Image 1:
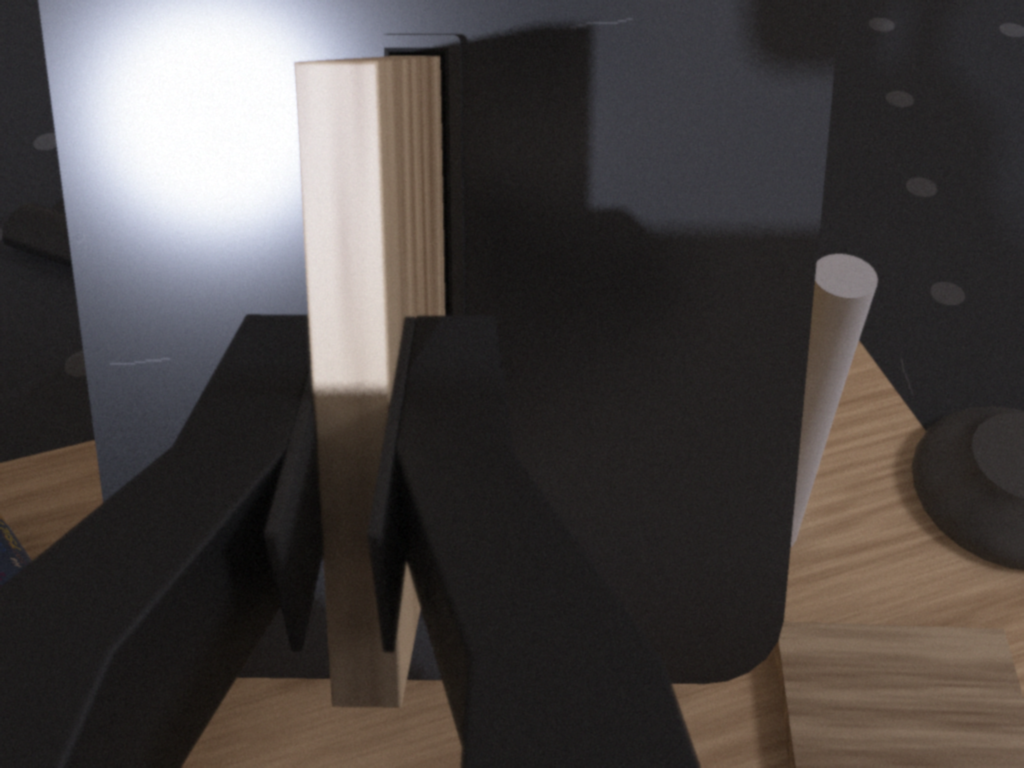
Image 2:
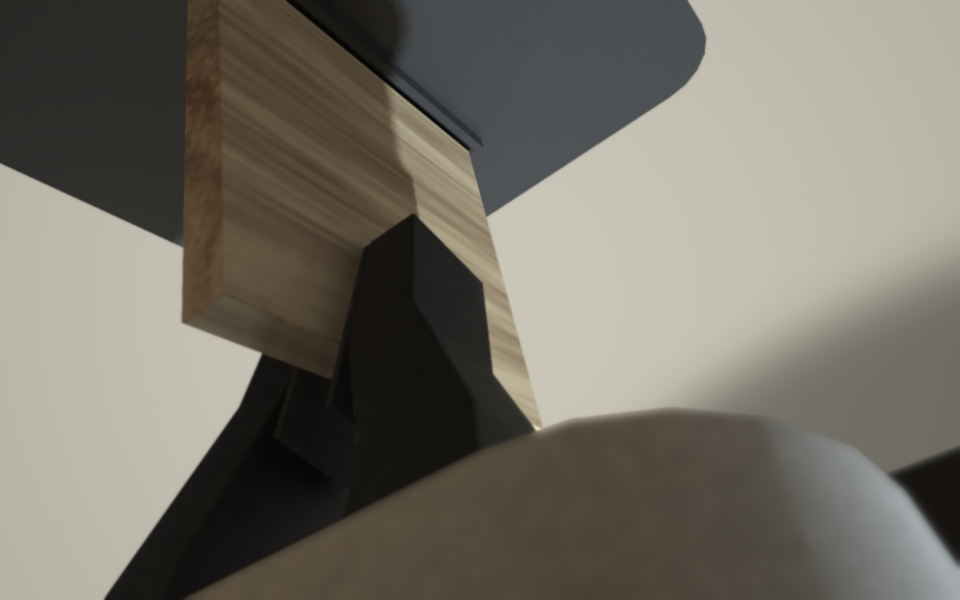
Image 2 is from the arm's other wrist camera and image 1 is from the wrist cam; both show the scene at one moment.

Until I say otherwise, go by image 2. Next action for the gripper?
It's lined up and straight, so guide it straight in.
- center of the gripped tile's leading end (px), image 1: [420, 273]
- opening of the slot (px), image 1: [421, 272]
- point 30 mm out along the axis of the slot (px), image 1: [394, 326]
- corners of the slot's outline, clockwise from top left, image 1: [387, 51], [444, 51], [451, 467], [401, 467]
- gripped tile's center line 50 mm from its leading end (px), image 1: [369, 381]
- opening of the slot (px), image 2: [349, 76]
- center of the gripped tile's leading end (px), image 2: [350, 76]
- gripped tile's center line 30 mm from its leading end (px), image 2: [371, 209]
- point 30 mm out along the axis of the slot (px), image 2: [372, 208]
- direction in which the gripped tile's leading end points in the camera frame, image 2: [-0.20, -0.81, 0.55]
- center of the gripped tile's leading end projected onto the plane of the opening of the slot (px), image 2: [349, 75]
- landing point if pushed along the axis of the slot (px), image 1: [421, 273]
